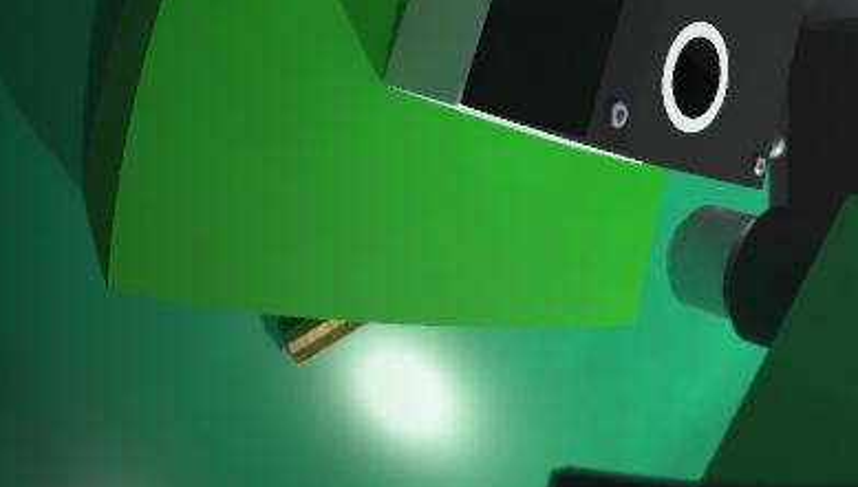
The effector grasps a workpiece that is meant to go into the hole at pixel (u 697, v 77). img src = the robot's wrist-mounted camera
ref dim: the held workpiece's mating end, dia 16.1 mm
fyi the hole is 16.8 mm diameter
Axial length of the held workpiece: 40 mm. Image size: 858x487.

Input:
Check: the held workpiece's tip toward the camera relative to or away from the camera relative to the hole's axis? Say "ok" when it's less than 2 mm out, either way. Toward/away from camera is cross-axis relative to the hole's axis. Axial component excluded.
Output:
Toward

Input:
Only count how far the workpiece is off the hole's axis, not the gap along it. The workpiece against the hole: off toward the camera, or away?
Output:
toward the camera
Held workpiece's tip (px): (688, 252)
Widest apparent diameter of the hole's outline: 83 px
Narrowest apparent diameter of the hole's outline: 48 px
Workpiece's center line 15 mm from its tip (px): (773, 276)
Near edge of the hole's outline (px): (673, 68)
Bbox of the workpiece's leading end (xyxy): [665, 216, 708, 286]
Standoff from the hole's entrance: 22.3 mm
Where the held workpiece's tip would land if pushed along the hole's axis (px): (584, 218)
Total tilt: 0 degrees
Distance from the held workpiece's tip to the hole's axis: 38.8 mm
